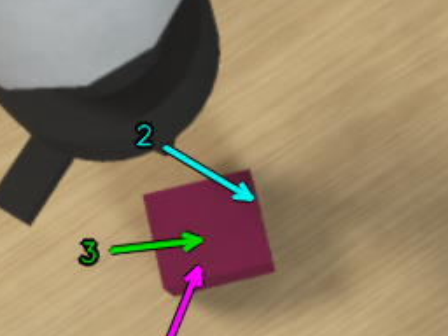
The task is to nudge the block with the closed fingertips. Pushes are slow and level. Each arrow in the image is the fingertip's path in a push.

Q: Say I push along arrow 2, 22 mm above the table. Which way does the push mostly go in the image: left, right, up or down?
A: right

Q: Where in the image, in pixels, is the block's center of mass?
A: (210, 234)

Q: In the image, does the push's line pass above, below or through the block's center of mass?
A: Above it

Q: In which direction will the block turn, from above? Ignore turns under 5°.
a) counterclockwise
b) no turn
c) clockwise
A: c
